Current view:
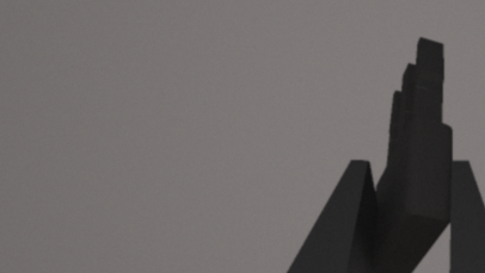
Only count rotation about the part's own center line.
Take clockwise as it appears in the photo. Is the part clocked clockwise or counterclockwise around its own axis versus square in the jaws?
clockwise

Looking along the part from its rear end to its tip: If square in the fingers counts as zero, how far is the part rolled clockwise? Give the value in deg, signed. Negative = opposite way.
22
